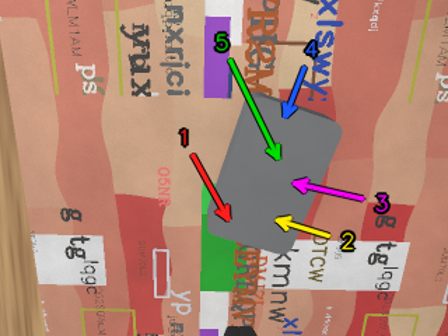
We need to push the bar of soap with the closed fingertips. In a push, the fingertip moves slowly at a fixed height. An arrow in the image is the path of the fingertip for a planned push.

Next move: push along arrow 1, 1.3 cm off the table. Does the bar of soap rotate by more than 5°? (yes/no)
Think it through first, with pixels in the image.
The push goes from (193, 155) to (227, 218).
In the image, it goes mostly down.
The center of mass is at (269, 175).
The push's line passes left of the center of mass.
Pushing down, left of the center of mass, turns it counterclockwise.
Answer: yes
